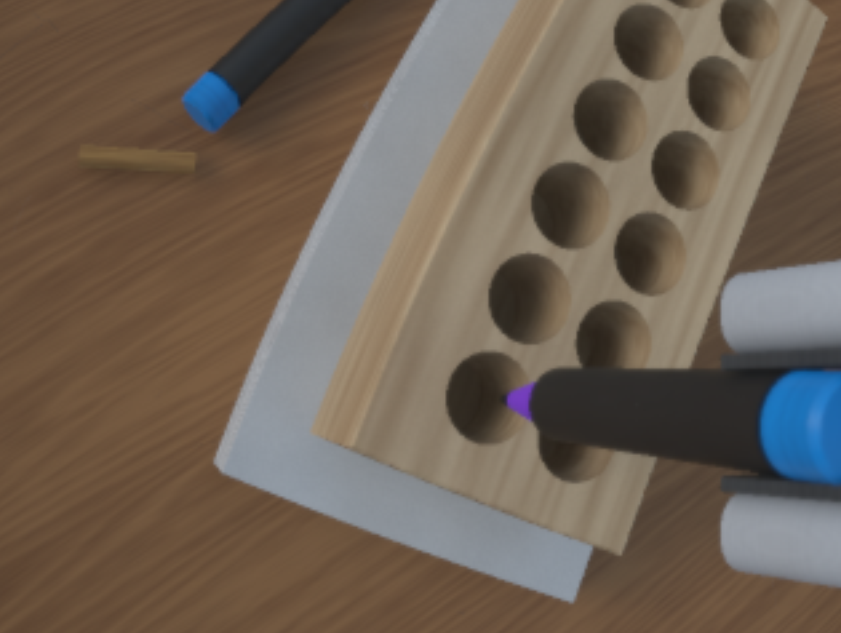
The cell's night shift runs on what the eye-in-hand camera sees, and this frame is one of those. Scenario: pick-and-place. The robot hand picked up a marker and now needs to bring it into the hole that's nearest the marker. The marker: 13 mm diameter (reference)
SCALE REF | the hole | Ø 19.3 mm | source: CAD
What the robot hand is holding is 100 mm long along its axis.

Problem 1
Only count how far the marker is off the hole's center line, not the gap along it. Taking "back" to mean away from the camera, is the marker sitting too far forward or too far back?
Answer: too far back
